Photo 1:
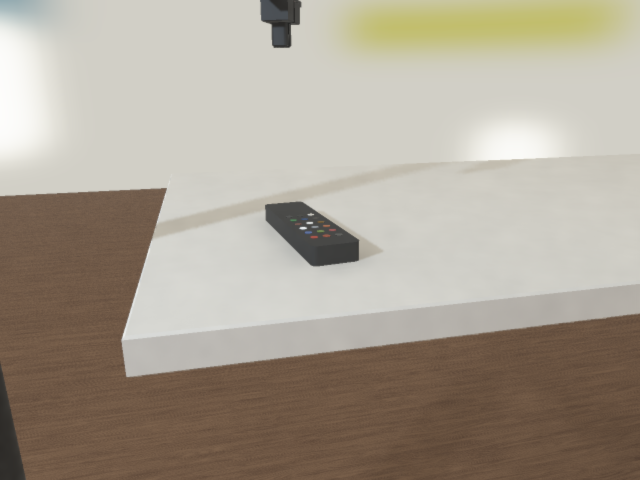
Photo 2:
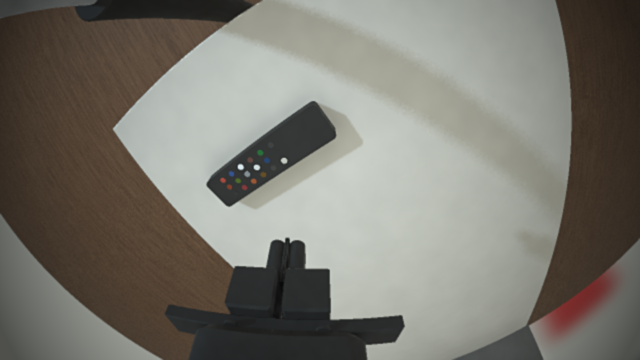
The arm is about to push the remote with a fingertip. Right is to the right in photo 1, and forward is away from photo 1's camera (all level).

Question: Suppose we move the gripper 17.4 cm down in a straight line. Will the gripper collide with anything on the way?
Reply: Yes
